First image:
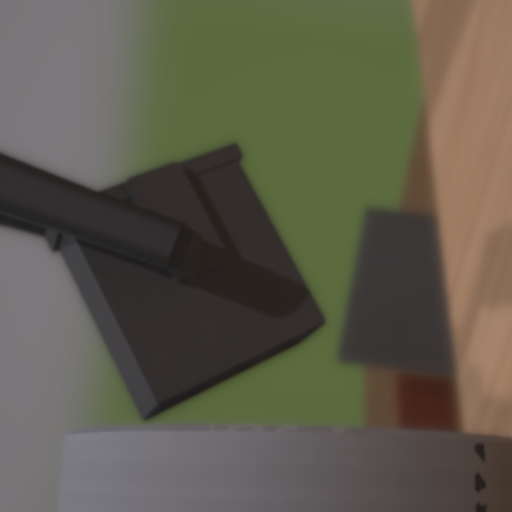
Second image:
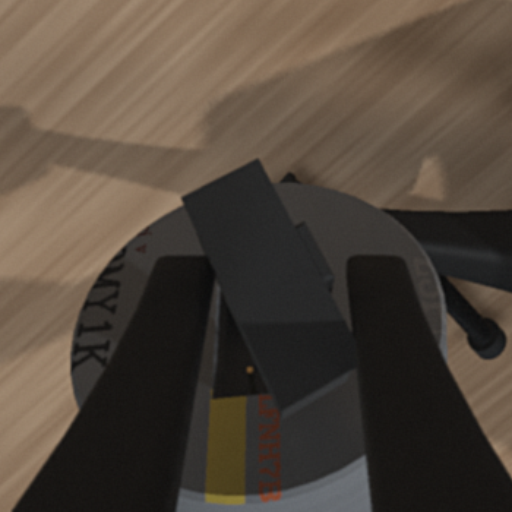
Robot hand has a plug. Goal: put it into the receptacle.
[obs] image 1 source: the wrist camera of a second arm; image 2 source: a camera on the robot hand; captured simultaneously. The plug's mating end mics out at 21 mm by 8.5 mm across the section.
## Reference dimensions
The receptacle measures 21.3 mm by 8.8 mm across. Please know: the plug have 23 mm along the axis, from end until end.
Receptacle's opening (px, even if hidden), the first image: (285, 439)
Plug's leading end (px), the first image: (237, 372)
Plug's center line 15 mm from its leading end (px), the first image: (175, 253)
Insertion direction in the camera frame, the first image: [-0.02, 0.96, -0.27]
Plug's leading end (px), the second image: (273, 317)
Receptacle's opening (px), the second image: (248, 321)
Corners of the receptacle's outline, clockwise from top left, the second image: (218, 262), (280, 256), (284, 392), (211, 399)
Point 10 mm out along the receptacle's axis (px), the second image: (238, 268)
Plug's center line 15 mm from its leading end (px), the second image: (270, 292)
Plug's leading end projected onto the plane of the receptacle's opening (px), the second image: (279, 353)
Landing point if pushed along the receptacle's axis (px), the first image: (234, 436)

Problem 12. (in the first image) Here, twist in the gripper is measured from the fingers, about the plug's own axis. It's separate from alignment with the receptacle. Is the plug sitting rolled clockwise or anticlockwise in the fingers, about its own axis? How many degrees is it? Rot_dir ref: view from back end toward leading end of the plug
Anticlockwise, 28 degrees

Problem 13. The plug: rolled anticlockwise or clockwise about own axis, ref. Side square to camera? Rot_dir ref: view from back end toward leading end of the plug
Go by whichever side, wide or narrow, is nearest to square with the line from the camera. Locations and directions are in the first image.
Anticlockwise

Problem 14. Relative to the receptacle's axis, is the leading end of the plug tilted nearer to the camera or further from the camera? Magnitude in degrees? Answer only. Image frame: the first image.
Further, 2 degrees

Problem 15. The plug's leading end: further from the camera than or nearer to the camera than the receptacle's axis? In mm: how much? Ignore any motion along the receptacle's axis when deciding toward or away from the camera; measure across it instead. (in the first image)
Nearer, 3.4 mm

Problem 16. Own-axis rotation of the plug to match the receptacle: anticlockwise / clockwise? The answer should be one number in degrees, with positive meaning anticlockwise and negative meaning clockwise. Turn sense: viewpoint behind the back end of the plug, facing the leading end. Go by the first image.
-25

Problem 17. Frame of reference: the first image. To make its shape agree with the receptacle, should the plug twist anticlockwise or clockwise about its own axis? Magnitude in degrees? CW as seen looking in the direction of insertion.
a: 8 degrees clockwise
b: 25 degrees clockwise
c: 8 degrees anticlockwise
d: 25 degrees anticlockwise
b

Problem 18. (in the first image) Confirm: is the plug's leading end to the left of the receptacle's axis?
Yes
